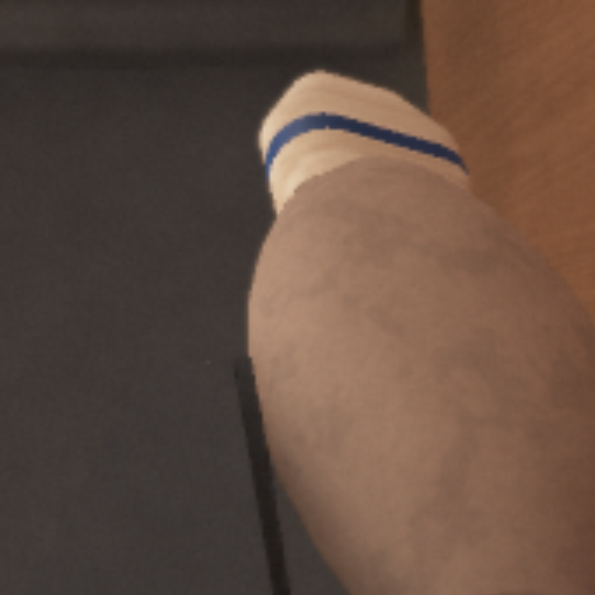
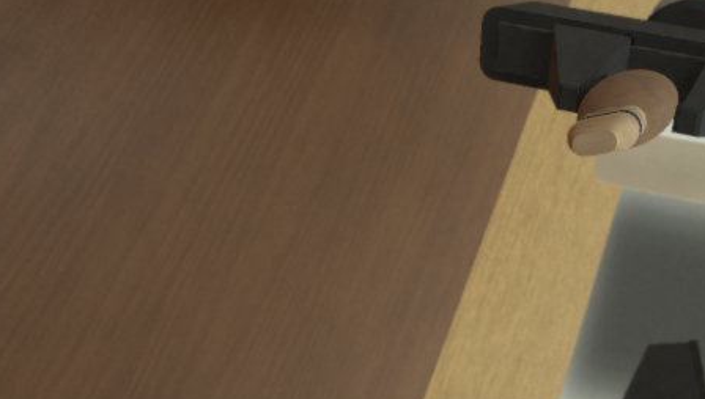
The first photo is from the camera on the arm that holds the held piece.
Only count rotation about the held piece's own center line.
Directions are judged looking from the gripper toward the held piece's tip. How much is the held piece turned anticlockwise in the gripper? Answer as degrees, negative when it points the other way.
-21
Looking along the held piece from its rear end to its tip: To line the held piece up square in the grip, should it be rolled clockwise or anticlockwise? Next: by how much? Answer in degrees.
anticlockwise, 21°
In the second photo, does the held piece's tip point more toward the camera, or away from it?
toward
